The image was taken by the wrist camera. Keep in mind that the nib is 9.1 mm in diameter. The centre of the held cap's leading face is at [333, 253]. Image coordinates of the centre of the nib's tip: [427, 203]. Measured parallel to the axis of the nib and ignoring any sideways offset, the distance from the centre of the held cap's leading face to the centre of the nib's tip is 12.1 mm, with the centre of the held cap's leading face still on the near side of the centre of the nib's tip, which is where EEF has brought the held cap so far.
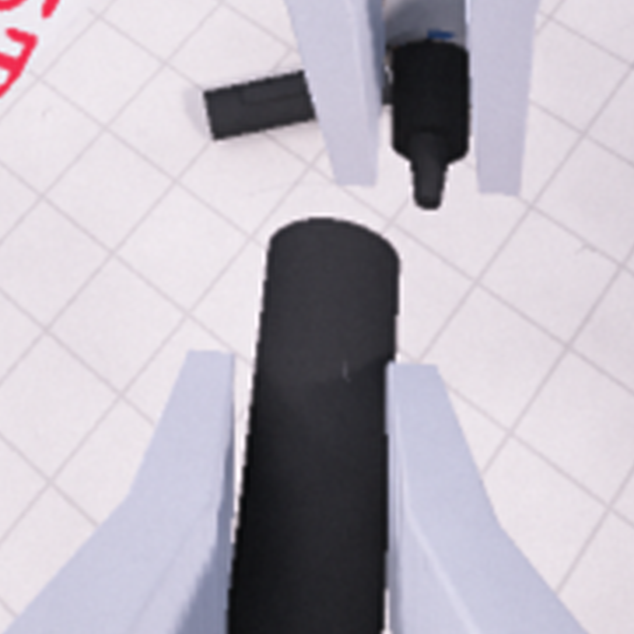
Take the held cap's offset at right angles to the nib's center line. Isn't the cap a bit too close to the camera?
Yes
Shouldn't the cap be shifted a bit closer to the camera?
No
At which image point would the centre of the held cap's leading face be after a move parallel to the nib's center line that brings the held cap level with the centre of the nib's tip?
[342, 139]
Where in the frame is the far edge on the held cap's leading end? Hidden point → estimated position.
[332, 289]
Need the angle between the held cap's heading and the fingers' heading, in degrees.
44°
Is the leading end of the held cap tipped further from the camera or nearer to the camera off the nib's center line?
further
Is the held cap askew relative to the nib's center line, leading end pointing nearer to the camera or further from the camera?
further
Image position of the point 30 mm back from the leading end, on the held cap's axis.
[306, 593]
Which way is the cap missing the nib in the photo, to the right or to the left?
It's missing it to the left.
